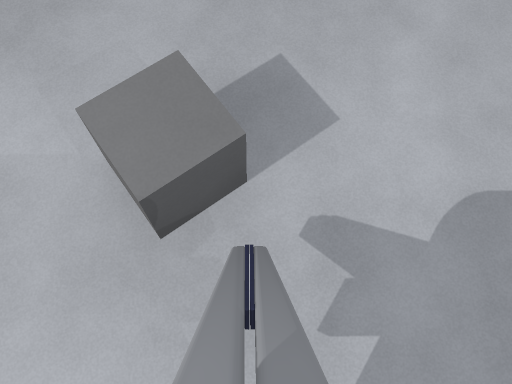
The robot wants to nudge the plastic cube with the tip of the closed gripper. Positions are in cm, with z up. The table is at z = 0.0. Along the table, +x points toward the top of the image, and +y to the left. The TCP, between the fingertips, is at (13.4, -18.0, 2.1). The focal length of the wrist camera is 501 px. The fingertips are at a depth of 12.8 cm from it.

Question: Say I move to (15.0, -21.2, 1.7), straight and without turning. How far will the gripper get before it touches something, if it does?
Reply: All the way
